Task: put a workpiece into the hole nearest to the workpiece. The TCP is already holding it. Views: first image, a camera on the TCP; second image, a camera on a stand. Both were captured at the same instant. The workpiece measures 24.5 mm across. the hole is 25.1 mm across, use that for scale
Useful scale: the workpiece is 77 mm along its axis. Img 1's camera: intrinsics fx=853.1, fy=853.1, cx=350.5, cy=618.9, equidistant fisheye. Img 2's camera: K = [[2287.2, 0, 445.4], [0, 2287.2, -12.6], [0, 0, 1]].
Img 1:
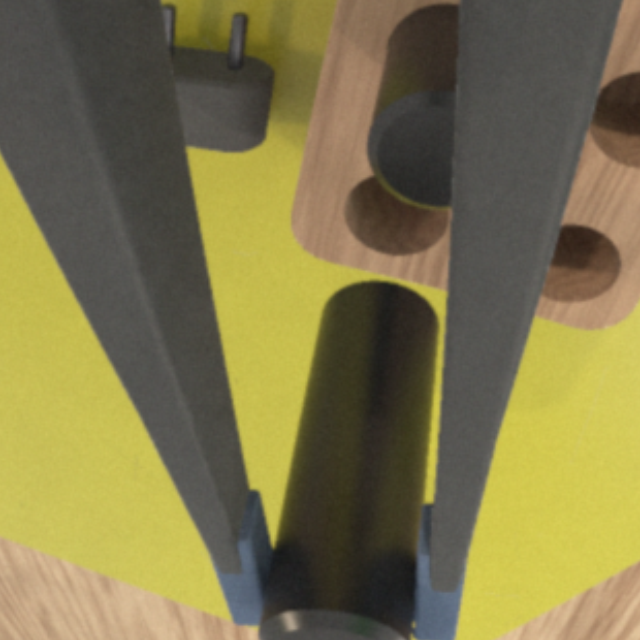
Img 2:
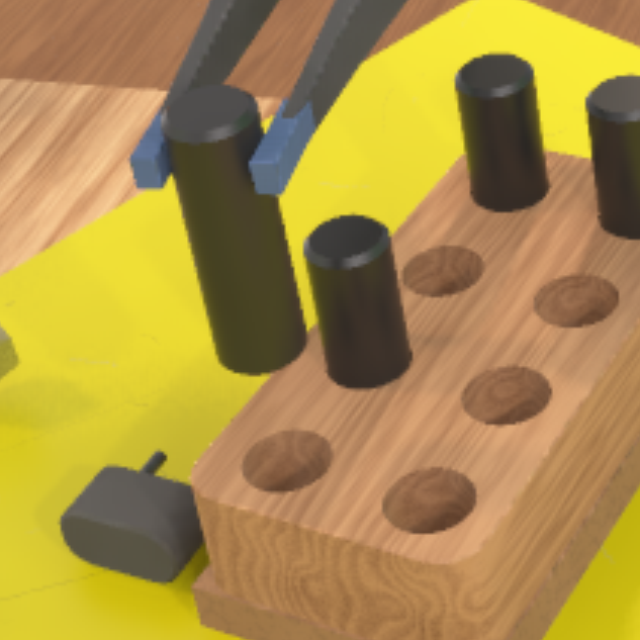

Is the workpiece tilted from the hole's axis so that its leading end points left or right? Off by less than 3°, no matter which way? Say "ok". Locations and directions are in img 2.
ok
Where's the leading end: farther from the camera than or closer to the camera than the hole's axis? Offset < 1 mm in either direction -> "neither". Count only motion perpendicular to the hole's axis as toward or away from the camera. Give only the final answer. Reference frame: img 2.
neither
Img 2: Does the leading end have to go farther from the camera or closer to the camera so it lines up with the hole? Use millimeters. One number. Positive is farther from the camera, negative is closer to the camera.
0.0
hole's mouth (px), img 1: (396, 215)
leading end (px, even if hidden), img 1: (381, 318)
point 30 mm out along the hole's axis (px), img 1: (384, 293)
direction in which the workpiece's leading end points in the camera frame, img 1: [0.12, -0.89, 0.45]
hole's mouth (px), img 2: (287, 460)
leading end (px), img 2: (263, 349)
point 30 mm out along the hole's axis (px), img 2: (268, 374)
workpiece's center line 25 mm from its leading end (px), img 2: (246, 274)
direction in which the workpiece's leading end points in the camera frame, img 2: [0.14, 0.85, 0.51]
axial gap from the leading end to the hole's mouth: 38.2 mm
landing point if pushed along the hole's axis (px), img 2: (287, 460)
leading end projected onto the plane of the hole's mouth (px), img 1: (396, 215)
